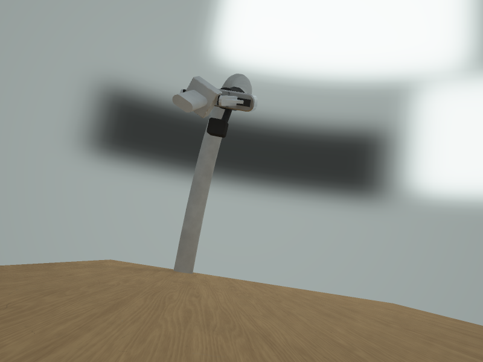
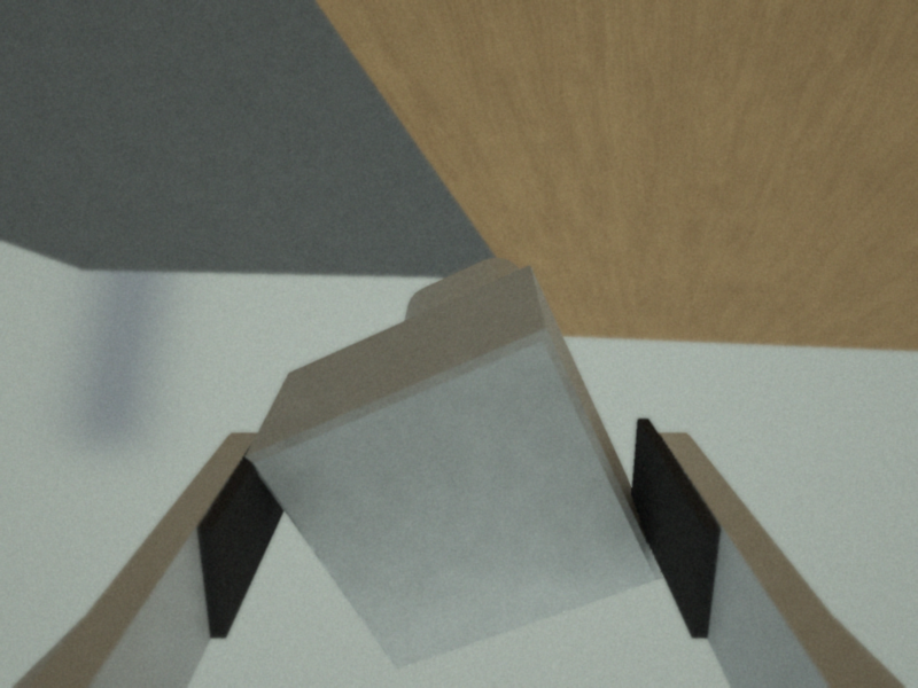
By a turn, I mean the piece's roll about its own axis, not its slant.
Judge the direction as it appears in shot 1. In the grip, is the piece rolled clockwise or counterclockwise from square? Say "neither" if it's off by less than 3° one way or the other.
Clockwise
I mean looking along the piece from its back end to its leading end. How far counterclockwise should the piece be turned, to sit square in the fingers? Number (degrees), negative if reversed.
-25.7
